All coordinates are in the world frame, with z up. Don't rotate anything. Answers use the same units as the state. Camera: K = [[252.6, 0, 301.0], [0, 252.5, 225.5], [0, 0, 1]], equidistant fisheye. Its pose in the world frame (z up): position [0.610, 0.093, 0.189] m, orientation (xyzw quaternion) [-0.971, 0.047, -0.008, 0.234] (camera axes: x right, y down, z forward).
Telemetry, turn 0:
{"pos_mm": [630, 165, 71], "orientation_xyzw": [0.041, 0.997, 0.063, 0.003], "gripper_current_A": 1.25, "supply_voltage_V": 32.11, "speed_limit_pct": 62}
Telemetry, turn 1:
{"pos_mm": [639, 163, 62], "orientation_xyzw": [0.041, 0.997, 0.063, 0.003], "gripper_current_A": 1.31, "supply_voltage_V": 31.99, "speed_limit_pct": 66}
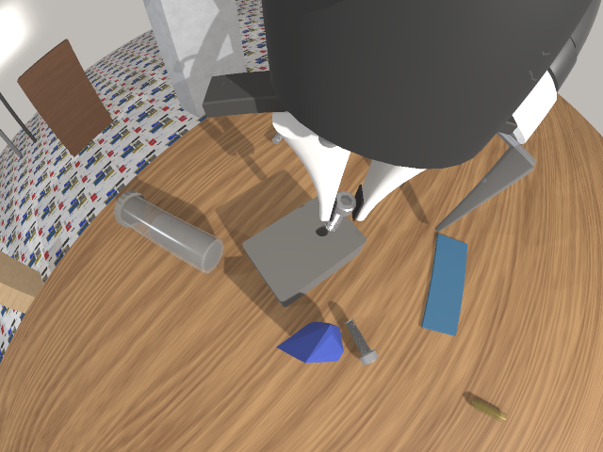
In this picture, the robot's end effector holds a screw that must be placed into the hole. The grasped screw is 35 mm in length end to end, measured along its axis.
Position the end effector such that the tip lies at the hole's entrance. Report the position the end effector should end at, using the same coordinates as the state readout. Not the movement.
[635, 168, 46]

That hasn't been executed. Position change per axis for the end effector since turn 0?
[9, -2, -9]

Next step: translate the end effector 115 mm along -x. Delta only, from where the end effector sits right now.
[-115, 0, 0]
